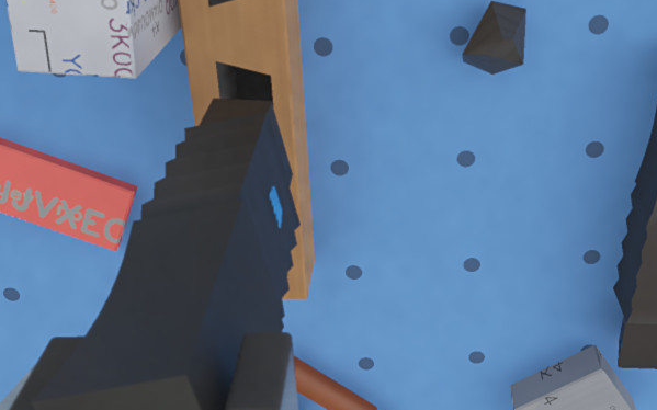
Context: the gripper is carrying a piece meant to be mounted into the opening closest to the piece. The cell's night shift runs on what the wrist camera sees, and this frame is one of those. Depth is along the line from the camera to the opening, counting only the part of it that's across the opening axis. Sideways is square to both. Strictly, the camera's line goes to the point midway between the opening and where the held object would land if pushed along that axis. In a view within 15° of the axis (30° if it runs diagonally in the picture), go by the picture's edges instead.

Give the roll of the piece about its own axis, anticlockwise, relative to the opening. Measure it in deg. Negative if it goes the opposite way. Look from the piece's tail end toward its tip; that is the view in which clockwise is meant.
+11
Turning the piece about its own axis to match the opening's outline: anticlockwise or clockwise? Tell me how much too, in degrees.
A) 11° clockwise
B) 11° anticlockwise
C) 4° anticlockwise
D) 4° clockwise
A
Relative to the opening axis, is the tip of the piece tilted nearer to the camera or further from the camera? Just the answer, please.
further
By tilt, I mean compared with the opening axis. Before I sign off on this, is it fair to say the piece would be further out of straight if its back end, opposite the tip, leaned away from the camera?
No
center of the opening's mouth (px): (247, 111)
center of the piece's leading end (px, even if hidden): (256, 141)
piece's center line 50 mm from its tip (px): (221, 246)
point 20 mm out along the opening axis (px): (232, 143)
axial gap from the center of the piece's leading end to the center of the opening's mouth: 15.3 mm
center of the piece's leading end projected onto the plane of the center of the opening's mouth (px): (266, 117)
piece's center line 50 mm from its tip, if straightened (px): (211, 250)
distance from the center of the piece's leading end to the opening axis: 5.2 mm
